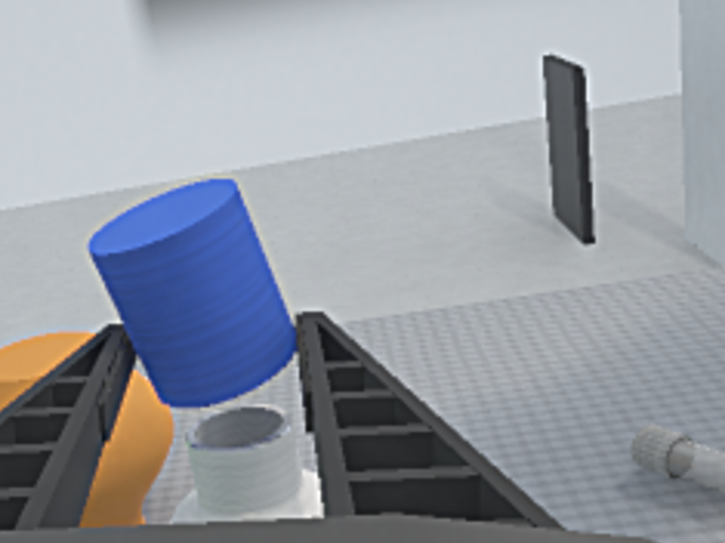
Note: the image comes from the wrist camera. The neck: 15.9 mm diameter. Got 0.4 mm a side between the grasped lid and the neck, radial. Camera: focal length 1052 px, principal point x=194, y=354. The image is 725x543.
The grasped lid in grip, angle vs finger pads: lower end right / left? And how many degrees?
Right, 17 degrees
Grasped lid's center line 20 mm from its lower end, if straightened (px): x=201, y=230
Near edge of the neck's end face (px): x=243, y=449
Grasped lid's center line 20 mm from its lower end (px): x=172, y=241
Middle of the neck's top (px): x=238, y=426
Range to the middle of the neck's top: 15.3 cm
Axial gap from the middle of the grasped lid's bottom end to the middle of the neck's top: 10 mm
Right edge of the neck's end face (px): x=292, y=416
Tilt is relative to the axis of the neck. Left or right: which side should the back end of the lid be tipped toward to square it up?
Right
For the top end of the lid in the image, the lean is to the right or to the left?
left
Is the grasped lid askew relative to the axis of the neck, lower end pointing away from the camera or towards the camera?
Away
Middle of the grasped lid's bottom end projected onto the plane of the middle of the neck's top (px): x=239, y=429
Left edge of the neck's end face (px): x=185, y=436
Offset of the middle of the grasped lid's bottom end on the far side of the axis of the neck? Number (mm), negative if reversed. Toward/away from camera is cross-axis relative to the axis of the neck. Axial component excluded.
-1
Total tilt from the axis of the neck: 12 degrees
